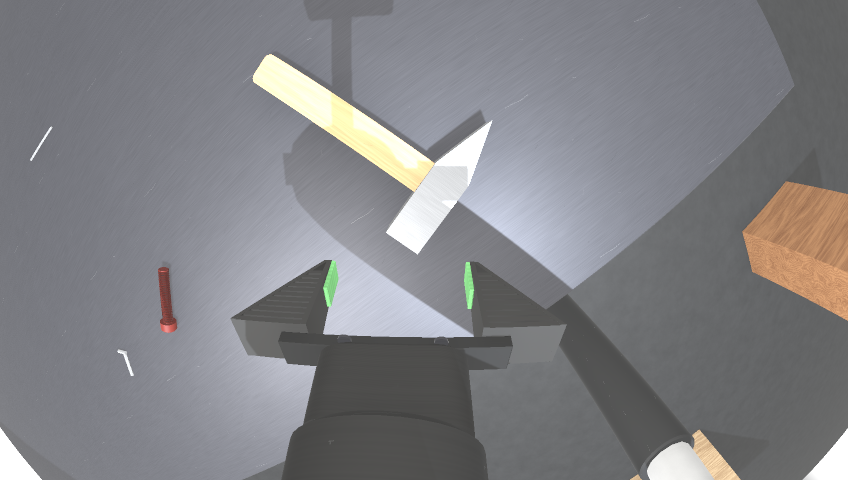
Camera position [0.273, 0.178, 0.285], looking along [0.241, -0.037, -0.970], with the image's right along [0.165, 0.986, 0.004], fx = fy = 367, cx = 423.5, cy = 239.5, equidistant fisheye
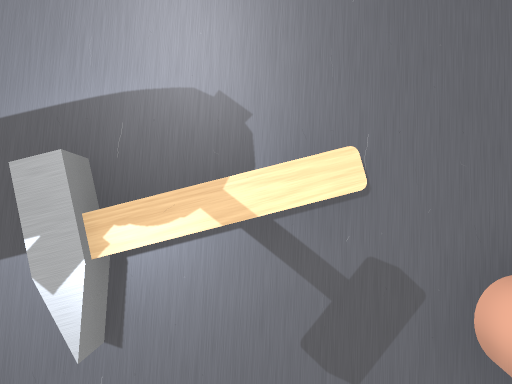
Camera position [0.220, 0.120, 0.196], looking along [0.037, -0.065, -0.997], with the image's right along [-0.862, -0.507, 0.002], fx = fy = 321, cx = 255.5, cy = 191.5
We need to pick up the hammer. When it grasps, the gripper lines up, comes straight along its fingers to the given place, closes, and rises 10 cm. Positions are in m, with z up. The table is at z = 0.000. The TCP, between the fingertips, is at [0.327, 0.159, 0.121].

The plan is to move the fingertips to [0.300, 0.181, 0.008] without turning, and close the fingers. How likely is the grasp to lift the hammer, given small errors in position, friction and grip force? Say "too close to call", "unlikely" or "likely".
too close to call
